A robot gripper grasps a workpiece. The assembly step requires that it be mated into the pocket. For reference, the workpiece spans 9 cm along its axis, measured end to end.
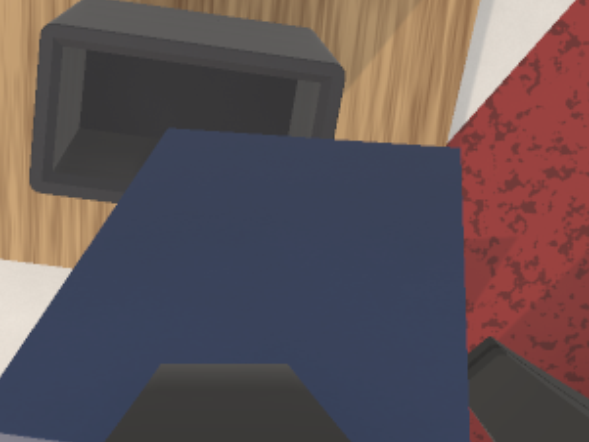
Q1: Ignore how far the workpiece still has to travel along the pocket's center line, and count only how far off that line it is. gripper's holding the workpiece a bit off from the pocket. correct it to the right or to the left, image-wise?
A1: to the left

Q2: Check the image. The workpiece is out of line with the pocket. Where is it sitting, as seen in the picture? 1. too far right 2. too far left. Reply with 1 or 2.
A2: 1

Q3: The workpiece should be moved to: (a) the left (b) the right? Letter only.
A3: a

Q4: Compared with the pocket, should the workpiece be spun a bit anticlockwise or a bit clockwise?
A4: clockwise

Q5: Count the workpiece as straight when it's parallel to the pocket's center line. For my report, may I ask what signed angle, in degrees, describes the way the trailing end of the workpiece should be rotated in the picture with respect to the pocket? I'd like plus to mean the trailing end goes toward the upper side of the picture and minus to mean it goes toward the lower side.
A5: +9°

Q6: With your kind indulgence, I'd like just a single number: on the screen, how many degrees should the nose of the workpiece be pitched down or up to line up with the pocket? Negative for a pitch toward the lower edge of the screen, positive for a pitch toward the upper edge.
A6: -9°

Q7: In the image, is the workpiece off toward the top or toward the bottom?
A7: Bottom

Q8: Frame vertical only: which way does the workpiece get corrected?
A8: Toward the top

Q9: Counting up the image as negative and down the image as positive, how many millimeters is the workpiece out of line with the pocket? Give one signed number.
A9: +7.2 mm

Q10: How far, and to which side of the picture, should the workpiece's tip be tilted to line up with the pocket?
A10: 12° to the left

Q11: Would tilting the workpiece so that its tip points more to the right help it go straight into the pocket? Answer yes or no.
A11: no
